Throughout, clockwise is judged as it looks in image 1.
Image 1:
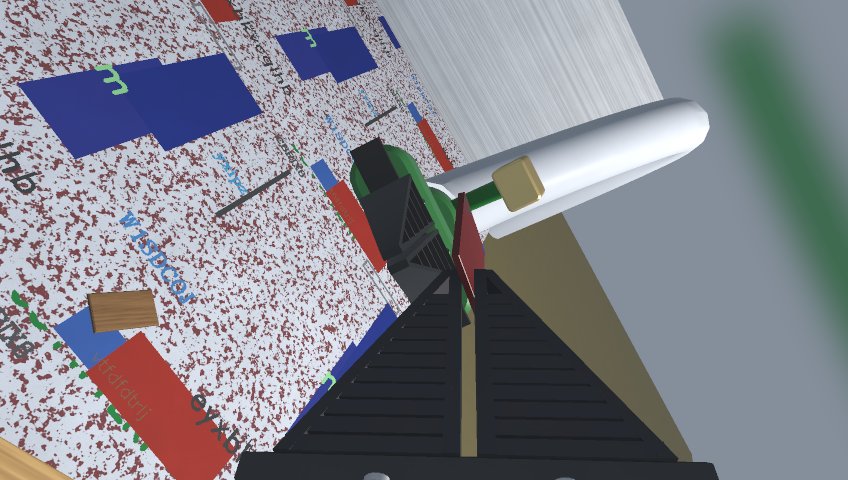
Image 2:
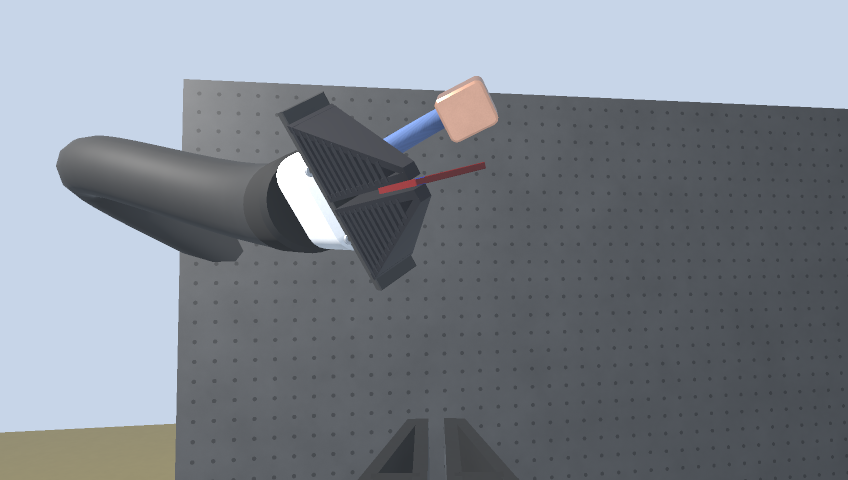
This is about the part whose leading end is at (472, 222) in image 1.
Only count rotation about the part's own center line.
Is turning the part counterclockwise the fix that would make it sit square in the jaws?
No
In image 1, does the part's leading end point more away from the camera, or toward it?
Away
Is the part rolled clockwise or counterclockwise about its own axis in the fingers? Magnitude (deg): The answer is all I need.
Counterclockwise, 15.7°
